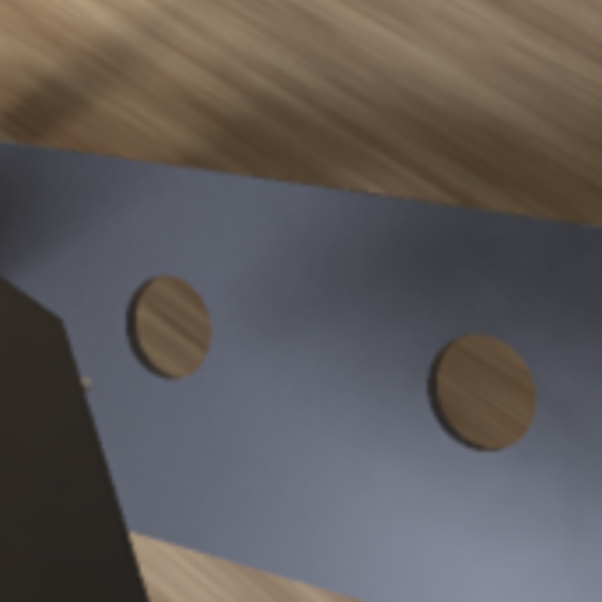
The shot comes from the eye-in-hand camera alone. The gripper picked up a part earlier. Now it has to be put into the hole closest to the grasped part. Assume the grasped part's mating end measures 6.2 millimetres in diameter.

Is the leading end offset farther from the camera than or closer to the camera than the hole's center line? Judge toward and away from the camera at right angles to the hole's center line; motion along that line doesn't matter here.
Closer

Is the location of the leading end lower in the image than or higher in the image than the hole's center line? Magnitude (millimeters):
3.0 mm lower

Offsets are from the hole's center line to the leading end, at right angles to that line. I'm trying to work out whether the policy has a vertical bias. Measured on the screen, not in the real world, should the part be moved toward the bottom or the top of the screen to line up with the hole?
Top

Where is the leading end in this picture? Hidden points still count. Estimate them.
(84, 384)

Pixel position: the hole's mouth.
(167, 327)

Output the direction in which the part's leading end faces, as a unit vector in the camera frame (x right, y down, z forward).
[0.47, 0.04, 0.88]

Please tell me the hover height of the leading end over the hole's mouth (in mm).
14.2

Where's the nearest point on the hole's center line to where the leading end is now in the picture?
(62, 348)

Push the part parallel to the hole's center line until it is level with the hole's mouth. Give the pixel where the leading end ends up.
(188, 361)

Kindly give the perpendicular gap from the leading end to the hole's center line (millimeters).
3.3
